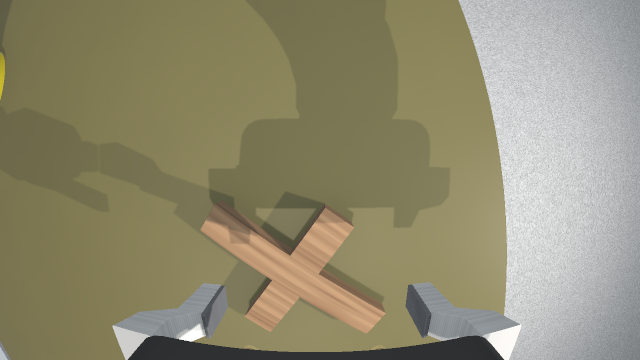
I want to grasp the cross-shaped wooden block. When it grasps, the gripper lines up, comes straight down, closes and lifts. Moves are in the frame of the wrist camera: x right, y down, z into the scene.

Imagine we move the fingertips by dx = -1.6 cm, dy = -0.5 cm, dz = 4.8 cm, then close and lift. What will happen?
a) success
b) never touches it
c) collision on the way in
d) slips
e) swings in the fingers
a

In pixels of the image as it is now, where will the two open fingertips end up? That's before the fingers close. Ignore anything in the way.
(225, 256) and (358, 258)
